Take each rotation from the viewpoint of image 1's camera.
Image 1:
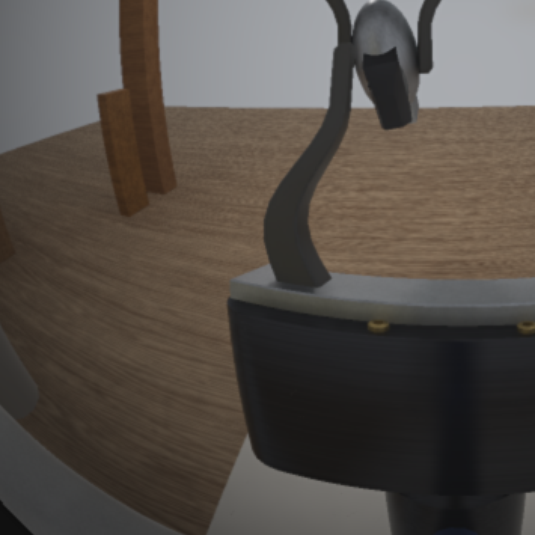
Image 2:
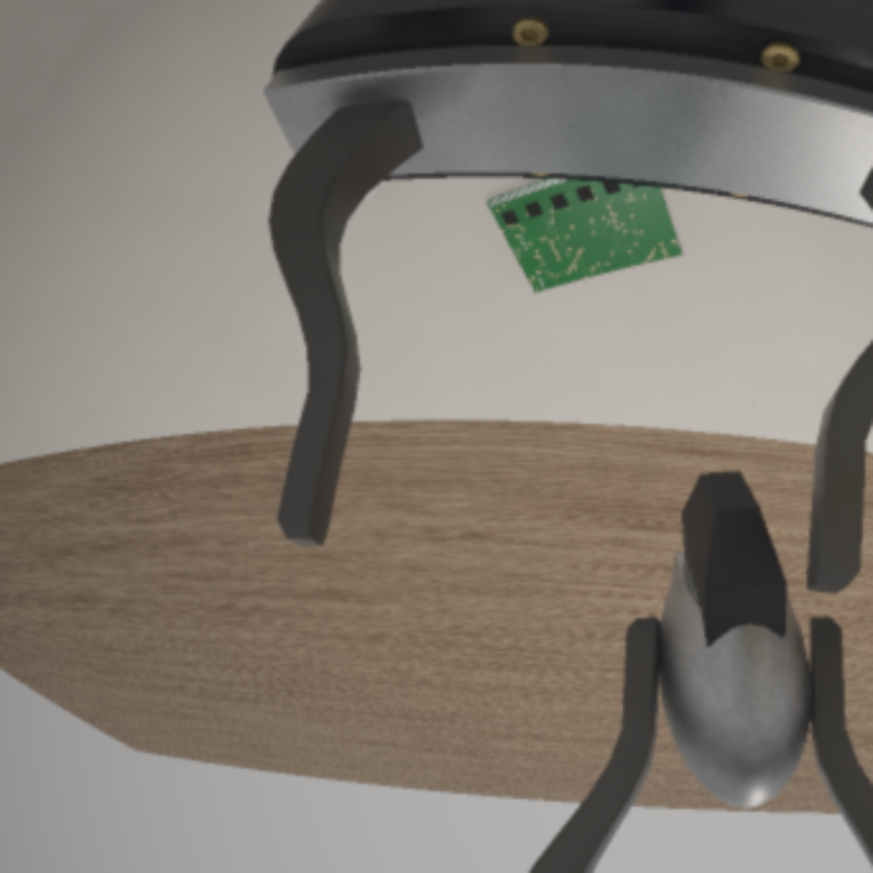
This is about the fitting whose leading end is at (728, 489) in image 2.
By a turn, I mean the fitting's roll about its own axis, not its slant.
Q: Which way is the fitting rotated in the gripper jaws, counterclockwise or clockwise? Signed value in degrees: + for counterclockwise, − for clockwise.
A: +11.6
